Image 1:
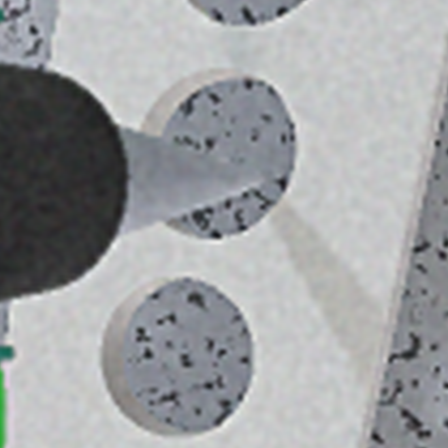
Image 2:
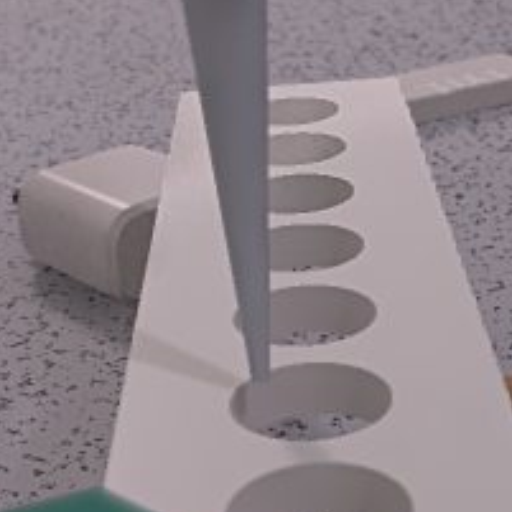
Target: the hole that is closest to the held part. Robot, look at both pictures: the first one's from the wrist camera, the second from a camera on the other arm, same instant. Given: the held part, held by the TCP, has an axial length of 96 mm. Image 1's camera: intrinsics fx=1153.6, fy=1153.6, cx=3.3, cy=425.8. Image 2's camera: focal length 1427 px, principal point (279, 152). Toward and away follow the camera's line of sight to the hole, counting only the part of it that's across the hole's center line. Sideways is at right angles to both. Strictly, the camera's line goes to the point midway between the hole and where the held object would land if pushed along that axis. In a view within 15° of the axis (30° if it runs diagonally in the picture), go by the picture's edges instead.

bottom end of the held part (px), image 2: (260, 379)
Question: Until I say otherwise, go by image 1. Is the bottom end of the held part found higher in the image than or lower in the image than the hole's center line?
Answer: lower
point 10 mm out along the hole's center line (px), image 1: (182, 144)
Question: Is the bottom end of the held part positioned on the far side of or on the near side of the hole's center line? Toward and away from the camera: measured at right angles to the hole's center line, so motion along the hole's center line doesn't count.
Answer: near side
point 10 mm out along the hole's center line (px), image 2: (305, 318)
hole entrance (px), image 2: (310, 399)
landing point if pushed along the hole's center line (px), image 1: (257, 180)
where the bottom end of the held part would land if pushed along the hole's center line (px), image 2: (262, 394)
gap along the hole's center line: 1.8 mm
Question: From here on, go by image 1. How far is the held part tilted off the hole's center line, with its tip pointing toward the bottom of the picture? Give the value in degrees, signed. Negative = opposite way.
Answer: -5
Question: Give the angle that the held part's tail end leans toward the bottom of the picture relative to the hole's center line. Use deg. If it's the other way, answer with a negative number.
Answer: 5
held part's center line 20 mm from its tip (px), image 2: (244, 209)
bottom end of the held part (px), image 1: (252, 178)
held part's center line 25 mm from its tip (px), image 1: (173, 180)
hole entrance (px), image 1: (212, 154)
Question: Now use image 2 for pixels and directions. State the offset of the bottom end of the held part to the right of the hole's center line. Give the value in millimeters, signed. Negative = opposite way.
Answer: -5.4
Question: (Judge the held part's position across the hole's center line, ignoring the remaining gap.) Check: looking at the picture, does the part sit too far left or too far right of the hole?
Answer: Too far left
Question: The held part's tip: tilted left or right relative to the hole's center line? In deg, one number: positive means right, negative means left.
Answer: 1
